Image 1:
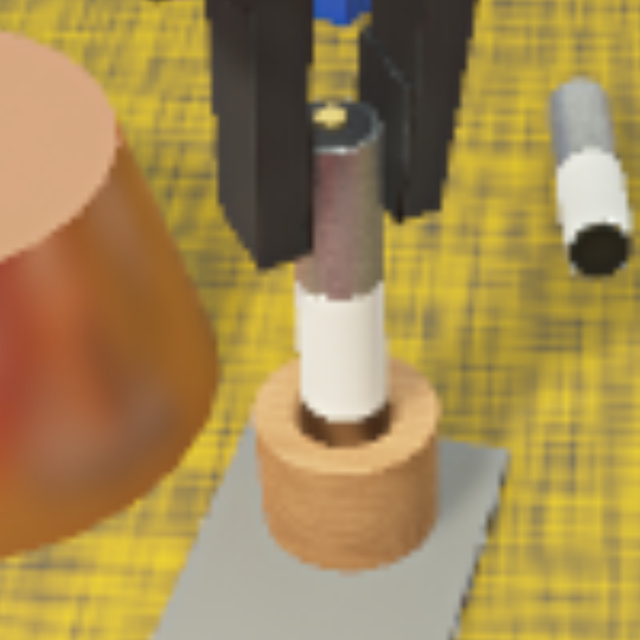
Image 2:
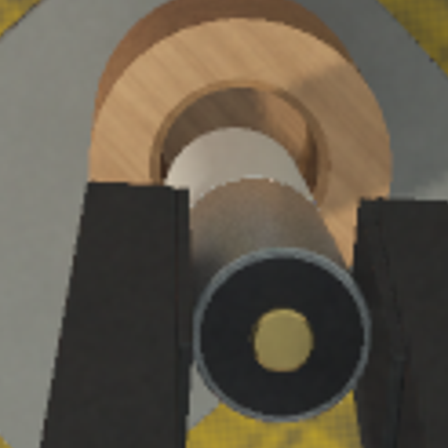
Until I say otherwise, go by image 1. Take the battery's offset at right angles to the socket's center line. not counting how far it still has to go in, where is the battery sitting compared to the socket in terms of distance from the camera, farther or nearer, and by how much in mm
nearer, 1.9 mm
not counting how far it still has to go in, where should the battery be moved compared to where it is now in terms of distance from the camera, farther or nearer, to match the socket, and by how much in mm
farther, 1.9 mm
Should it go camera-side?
No.
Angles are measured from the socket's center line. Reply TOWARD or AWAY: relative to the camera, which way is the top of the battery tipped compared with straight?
AWAY
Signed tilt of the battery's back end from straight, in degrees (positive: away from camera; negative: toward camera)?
+2°
